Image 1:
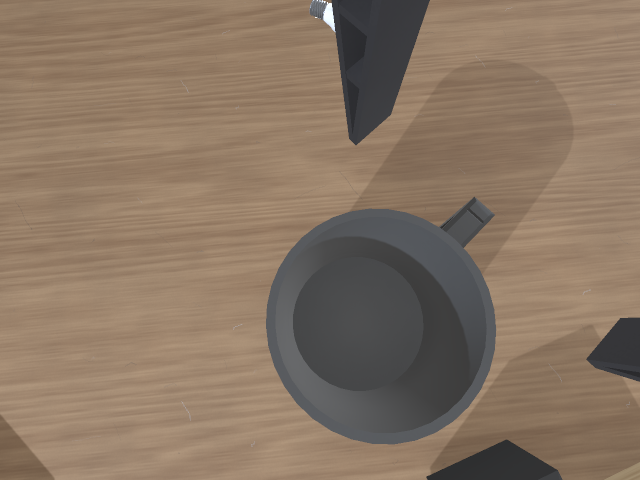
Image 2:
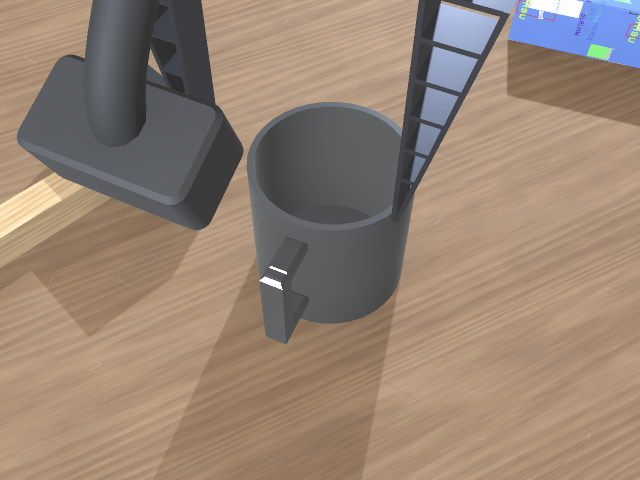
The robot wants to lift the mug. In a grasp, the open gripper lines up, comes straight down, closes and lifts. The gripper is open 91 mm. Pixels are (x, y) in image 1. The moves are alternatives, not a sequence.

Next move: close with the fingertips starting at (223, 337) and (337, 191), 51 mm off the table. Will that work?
No

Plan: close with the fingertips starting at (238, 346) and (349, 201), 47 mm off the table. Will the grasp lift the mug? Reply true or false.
false

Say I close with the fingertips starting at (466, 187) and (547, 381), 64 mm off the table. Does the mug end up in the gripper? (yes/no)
yes

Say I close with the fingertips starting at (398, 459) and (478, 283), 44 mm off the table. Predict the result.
It slips out as the fingers close.
